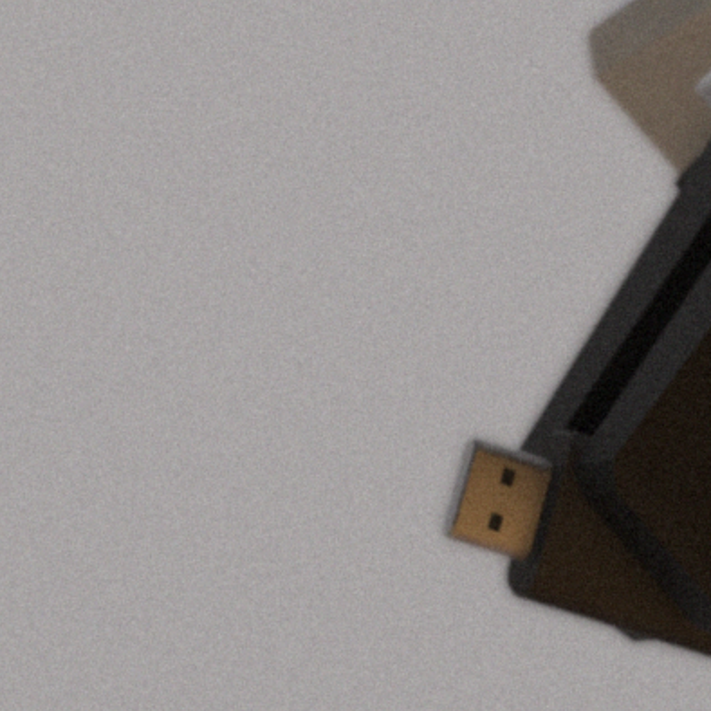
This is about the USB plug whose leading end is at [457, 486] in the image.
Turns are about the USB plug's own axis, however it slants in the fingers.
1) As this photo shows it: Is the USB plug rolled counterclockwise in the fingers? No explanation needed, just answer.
no
